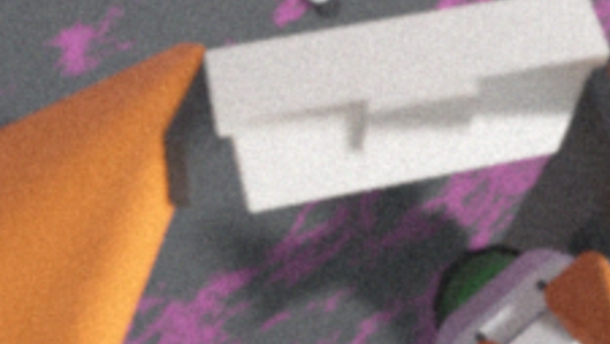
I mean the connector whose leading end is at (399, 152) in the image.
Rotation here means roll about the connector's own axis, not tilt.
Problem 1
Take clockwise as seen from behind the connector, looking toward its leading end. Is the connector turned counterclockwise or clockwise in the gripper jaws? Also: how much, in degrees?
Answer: counterclockwise, 16°
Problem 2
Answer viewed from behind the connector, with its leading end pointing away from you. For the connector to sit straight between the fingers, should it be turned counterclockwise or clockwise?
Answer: clockwise
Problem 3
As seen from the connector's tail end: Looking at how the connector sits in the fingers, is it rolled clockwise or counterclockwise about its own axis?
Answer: counterclockwise
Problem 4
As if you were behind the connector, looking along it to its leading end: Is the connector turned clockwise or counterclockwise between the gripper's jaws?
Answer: counterclockwise
